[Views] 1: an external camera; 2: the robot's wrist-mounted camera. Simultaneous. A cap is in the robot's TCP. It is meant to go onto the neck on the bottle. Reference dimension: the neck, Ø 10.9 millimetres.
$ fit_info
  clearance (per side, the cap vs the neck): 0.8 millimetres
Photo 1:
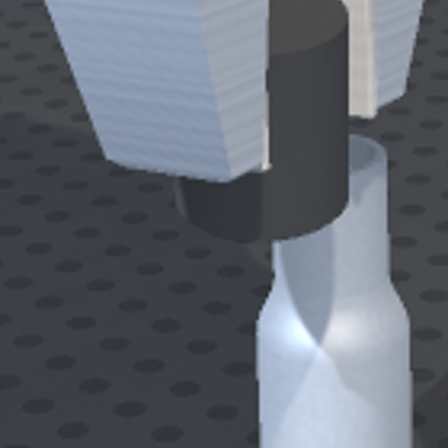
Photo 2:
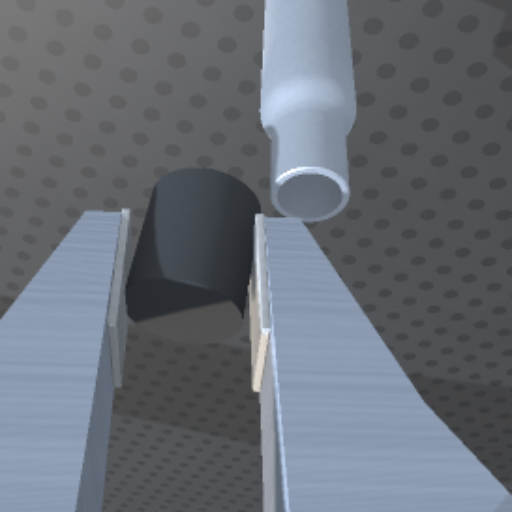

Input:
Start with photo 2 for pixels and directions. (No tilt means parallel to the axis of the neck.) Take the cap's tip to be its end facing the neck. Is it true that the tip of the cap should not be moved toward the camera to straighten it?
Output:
Yes
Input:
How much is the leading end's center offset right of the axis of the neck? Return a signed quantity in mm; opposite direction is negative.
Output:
-14.2
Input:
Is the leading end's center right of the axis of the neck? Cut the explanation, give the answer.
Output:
no
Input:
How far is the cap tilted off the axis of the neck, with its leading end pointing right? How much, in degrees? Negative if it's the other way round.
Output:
6
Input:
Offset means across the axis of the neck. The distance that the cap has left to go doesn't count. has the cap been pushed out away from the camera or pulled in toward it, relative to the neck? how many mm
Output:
pushed out away from the camera, 1.2 mm
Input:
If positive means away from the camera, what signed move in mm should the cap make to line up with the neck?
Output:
-1.2 mm
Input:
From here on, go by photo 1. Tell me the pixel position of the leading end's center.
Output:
[262, 198]
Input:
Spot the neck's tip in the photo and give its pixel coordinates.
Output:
[328, 153]
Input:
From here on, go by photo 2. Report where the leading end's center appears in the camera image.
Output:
[206, 203]
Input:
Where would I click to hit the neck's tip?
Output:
[309, 196]
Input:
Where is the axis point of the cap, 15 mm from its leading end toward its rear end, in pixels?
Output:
[186, 293]
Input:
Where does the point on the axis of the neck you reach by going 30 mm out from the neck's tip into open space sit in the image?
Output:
[313, 390]
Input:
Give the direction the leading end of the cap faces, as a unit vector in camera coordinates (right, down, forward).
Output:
[0.18, -0.78, 0.60]
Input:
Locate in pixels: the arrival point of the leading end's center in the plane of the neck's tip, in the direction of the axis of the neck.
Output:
[207, 198]
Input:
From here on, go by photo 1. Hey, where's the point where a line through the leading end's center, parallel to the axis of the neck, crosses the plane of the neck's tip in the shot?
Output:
[263, 209]
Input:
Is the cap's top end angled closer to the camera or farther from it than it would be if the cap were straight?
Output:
It's angled closer to the camera.
